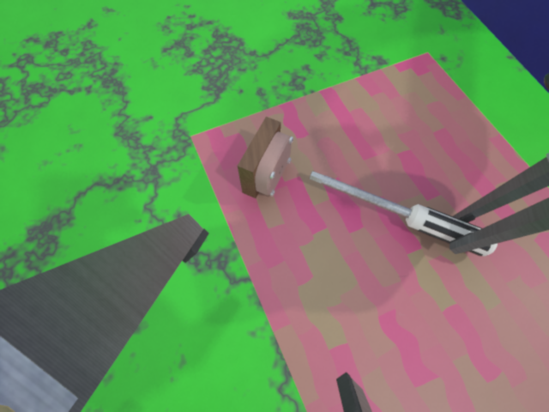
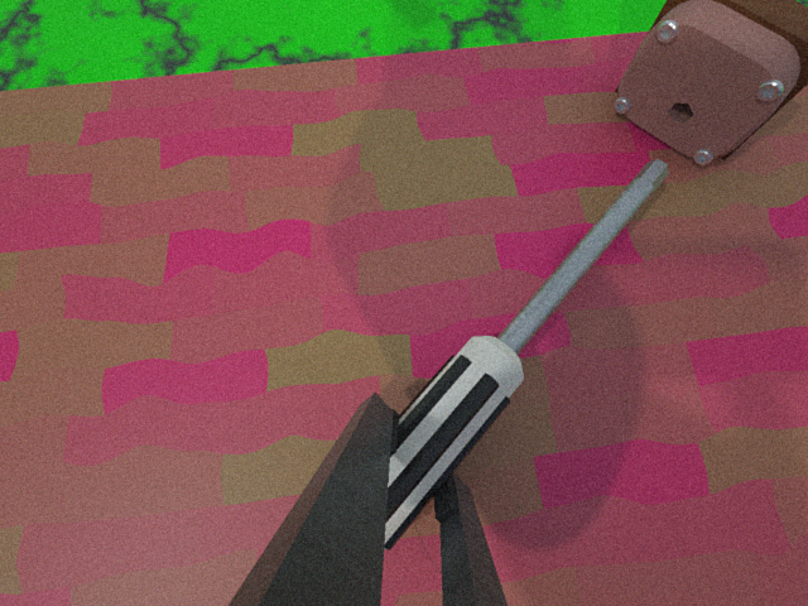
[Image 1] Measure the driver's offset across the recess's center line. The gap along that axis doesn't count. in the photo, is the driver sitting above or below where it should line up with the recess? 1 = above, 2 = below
1

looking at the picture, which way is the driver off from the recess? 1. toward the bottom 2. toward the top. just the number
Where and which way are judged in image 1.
2

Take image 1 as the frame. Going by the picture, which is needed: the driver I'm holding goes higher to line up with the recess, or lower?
lower

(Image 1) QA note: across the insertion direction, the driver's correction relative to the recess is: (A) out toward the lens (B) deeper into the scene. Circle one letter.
A

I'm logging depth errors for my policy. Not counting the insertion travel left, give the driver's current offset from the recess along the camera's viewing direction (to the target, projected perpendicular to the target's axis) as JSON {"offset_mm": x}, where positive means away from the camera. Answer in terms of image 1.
{"offset_mm": 3}
